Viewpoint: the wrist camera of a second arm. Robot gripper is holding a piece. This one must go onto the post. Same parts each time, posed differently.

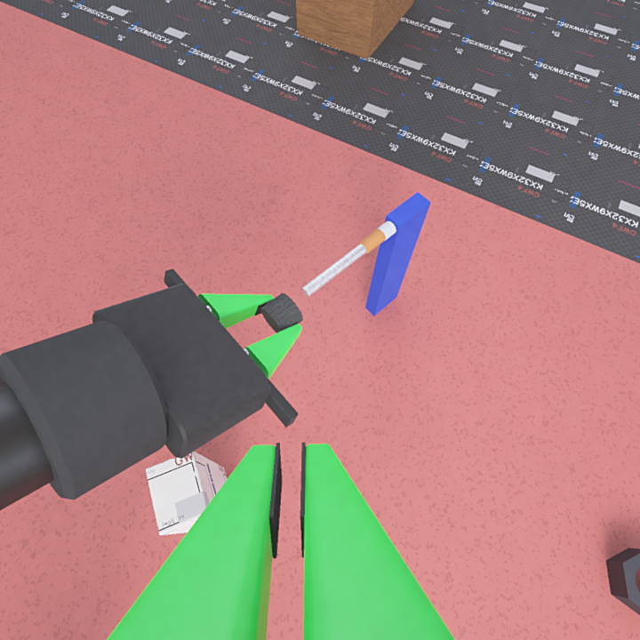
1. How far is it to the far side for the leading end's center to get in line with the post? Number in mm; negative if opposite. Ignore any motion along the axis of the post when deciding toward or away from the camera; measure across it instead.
0

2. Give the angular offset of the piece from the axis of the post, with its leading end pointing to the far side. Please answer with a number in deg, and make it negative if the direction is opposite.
1

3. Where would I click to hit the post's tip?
(305, 292)

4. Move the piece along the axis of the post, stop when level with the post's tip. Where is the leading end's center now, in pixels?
(307, 295)

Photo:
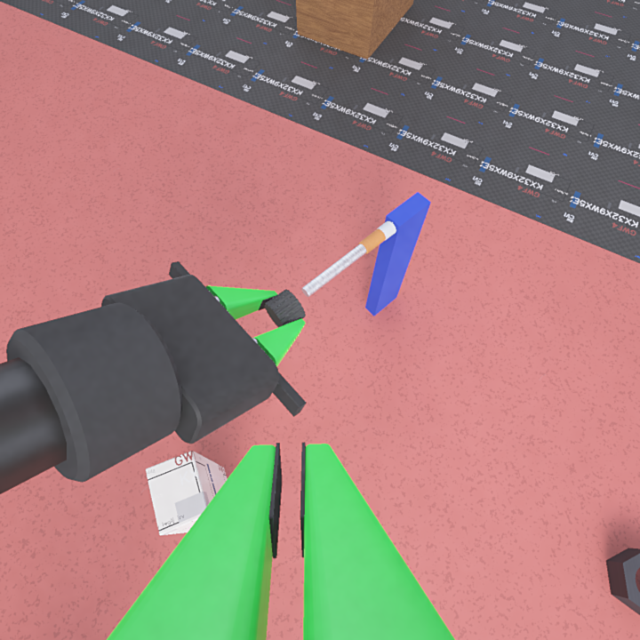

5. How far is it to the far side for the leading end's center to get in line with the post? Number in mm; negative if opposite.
-3

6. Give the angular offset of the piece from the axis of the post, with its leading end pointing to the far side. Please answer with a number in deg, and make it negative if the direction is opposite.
0

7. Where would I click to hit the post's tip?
(305, 292)

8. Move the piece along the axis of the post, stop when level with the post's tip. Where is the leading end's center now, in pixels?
(305, 295)

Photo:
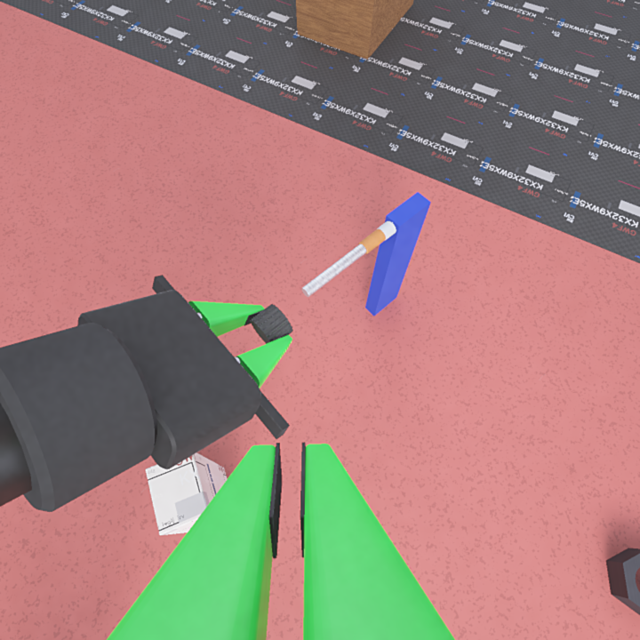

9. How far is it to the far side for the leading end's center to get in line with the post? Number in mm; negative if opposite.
1

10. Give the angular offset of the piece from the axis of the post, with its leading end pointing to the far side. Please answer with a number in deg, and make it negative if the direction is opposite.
0

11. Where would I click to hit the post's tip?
(305, 292)

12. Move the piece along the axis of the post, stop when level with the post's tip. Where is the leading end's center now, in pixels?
(309, 297)

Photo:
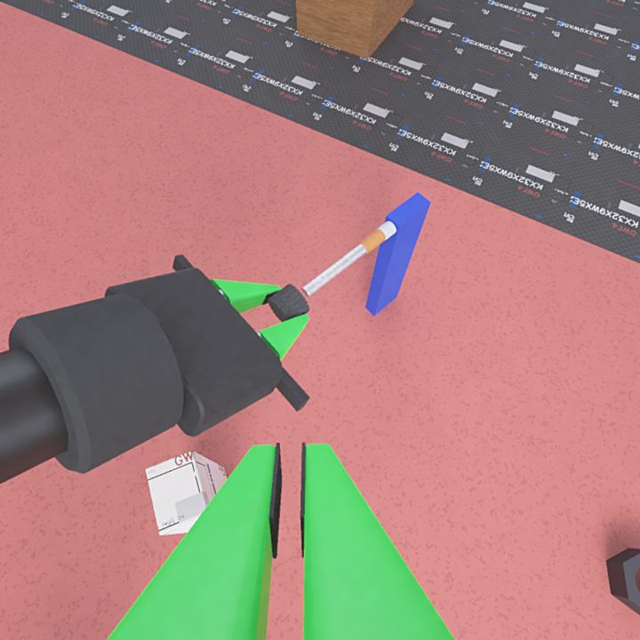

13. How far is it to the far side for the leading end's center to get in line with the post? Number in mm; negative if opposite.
0

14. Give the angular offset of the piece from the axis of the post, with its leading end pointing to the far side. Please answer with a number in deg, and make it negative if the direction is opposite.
0

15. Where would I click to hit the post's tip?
(305, 292)

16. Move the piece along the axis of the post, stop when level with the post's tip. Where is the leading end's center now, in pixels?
(305, 292)

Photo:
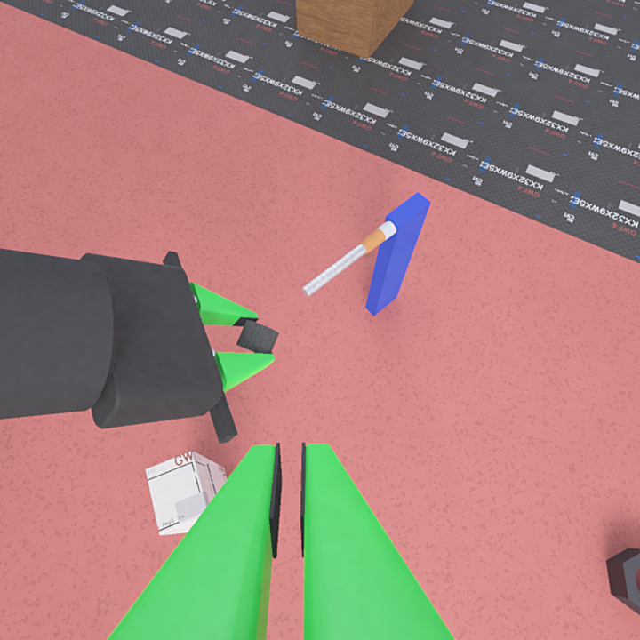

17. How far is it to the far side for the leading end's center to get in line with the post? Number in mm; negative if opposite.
-2

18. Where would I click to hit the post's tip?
(305, 292)

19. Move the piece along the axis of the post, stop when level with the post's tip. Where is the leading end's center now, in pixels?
(305, 293)

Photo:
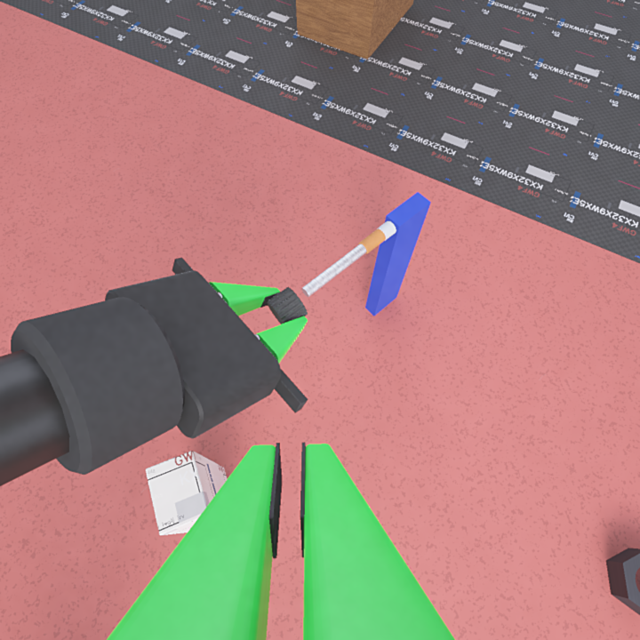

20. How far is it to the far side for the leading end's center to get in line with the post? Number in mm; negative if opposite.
-2

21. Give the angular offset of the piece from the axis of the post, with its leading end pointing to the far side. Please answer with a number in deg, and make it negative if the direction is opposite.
-5

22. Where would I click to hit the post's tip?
(305, 292)

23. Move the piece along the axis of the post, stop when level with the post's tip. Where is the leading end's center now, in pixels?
(305, 294)

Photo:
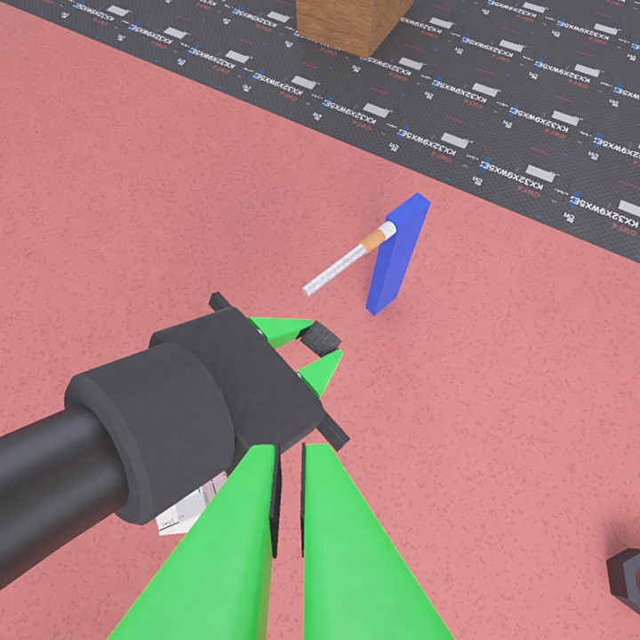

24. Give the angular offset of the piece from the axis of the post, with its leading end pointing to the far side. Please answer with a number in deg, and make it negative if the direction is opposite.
-12

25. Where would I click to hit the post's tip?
(305, 292)

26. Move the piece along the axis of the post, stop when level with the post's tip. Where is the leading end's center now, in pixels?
(332, 327)

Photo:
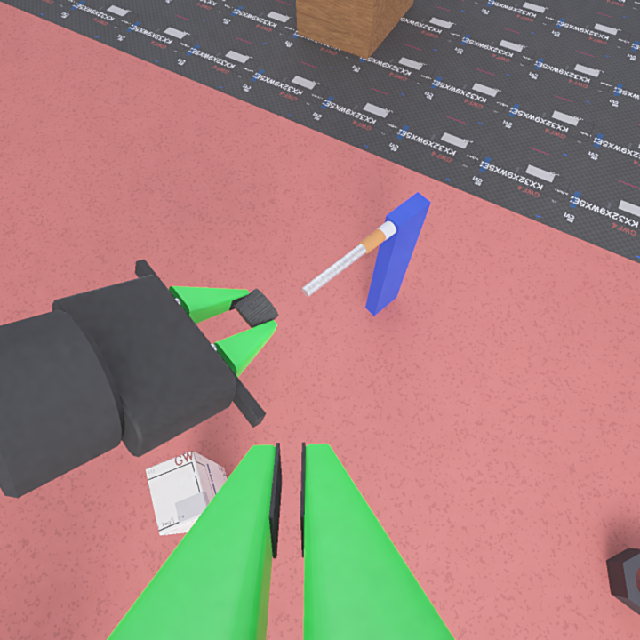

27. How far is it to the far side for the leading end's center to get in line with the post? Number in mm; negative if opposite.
6

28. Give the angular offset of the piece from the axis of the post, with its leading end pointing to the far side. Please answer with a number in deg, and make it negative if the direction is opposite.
-4

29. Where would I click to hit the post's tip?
(305, 292)

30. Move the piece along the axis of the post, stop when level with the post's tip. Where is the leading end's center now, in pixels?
(298, 278)
